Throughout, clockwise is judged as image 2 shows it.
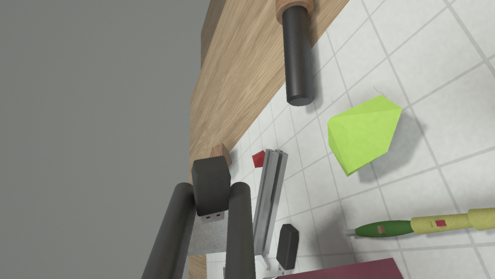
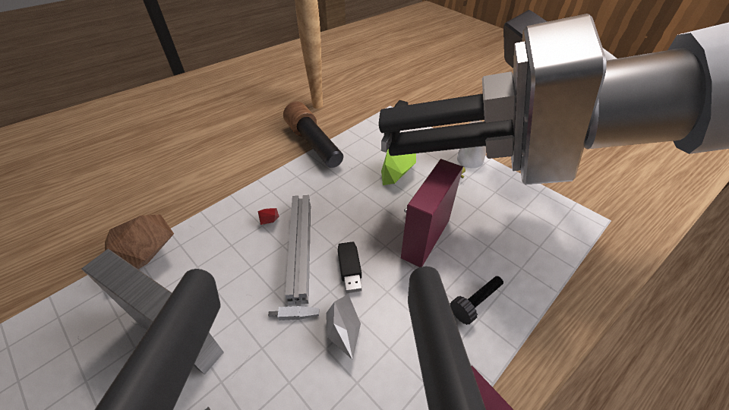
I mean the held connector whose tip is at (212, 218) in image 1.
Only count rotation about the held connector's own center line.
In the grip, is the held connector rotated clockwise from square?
Yes
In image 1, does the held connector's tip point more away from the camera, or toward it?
Away
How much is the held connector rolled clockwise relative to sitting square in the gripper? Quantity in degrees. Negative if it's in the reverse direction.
16
